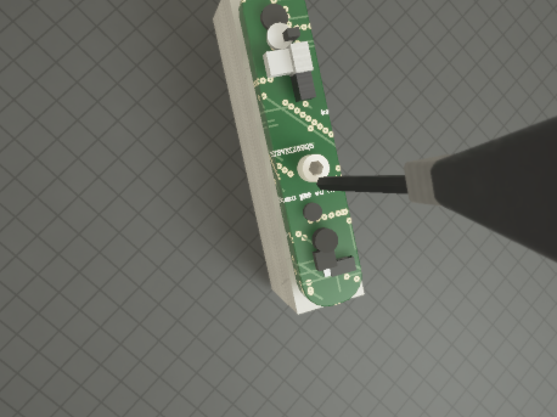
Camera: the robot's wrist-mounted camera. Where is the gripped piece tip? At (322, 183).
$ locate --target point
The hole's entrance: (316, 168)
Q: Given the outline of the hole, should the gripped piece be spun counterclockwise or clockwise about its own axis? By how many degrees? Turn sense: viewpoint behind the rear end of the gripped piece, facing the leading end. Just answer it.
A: 2.3 degrees counterclockwise
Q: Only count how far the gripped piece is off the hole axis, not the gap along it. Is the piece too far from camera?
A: Yes
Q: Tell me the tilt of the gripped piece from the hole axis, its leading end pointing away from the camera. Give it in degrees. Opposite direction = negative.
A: -5.7
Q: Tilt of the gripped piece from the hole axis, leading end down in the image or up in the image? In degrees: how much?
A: 1.0 degrees down
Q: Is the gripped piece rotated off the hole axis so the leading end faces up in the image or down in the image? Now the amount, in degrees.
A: 1.0 degrees down
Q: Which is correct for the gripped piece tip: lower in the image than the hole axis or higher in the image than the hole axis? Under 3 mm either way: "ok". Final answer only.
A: lower
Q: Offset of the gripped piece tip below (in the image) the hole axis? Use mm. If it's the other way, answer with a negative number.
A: 4.2
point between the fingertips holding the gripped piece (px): (463, 171)
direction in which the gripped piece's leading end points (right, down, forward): [-0.38, 0.01, 0.93]
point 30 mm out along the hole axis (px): (352, 167)
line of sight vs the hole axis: 16.6 degrees
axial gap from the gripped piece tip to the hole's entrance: 2.5 mm
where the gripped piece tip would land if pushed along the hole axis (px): (320, 183)
